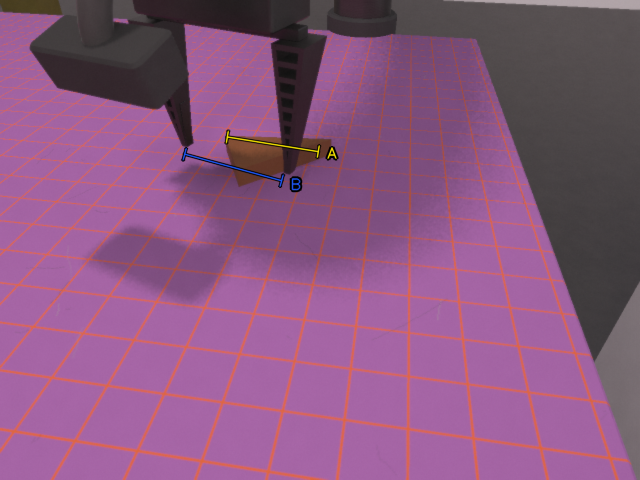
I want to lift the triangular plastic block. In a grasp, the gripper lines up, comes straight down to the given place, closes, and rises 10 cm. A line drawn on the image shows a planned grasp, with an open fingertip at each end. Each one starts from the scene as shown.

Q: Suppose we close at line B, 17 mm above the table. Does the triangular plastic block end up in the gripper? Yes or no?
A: No

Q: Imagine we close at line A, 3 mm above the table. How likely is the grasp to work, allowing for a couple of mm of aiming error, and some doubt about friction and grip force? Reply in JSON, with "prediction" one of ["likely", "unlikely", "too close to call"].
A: {"prediction": "unlikely"}

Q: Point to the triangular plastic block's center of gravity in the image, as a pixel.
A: [266, 155]
